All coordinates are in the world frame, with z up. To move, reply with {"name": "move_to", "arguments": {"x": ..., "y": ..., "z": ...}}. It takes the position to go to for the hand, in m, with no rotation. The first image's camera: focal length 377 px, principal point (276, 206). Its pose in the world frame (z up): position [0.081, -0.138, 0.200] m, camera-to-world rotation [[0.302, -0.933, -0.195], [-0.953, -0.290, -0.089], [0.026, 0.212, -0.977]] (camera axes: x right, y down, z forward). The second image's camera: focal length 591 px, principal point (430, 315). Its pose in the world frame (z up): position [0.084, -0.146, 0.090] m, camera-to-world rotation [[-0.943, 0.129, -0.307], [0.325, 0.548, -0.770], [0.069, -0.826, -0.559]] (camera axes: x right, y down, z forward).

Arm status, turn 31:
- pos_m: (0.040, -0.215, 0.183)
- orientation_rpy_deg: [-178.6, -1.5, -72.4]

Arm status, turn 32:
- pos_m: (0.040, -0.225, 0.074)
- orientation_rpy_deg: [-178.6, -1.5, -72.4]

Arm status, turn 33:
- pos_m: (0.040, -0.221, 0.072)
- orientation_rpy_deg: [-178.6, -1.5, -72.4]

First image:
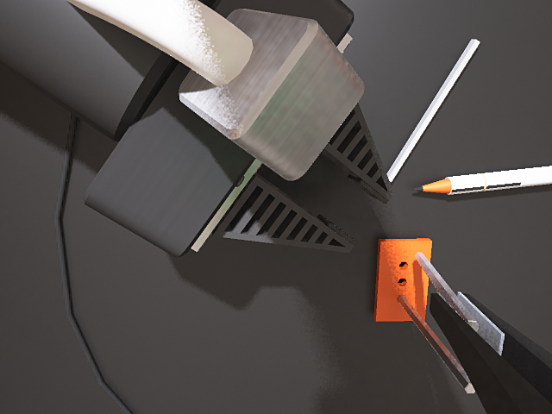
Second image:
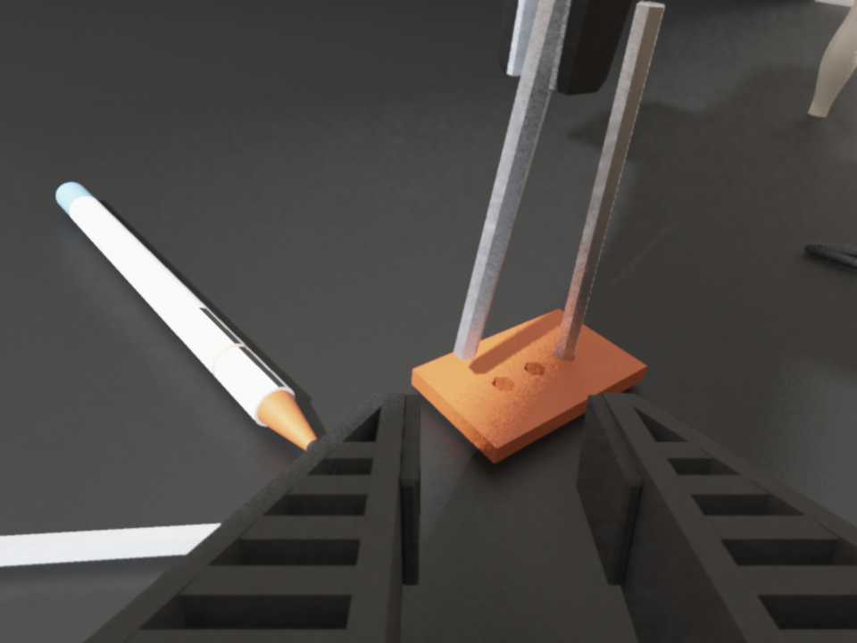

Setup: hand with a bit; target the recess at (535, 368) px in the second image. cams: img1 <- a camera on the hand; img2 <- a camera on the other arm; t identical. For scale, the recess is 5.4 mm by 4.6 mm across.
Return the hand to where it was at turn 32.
{"name": "move_to", "arguments": {"x": 0.040, "y": -0.225, "z": 0.074}}

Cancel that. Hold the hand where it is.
{"name": "move_to", "arguments": {"x": 0.040, "y": -0.221, "z": 0.072}}
